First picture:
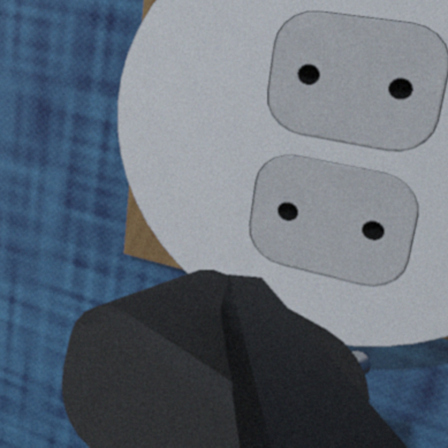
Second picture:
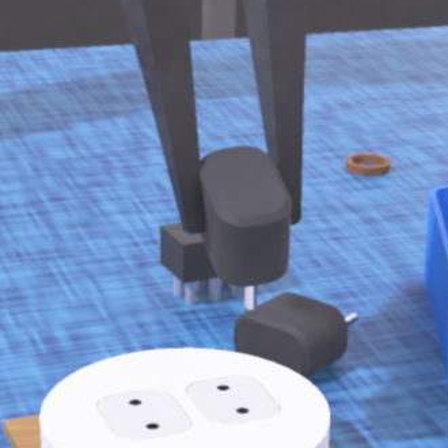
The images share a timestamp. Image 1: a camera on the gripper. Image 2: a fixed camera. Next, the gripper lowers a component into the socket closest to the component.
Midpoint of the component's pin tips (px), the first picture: (313, 335)
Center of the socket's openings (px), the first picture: (329, 220)
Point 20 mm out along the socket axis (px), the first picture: (315, 258)
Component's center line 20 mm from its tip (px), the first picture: (256, 366)
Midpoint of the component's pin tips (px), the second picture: (242, 287)
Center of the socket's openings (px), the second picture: (232, 399)
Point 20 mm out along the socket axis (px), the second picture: (233, 349)
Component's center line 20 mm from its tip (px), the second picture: (243, 246)
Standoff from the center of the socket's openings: 42.1 mm
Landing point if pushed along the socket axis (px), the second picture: (240, 392)
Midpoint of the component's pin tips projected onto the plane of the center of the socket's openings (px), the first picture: (342, 241)
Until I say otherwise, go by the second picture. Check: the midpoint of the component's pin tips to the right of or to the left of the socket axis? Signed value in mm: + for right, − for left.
+2.7
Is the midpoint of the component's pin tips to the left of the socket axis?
No
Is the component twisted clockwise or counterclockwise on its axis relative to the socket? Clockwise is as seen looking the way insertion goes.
Clockwise
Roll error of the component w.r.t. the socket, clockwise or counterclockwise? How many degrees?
4.8 deg clockwise
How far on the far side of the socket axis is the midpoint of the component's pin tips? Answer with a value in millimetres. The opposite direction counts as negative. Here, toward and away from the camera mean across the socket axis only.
+4.9
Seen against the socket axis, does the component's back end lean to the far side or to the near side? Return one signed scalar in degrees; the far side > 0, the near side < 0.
-21.9
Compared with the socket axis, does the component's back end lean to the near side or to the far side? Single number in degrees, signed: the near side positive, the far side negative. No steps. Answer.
+21.9
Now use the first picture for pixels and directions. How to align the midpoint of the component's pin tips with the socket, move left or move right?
Left
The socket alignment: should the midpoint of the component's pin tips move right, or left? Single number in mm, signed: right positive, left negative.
-4.1
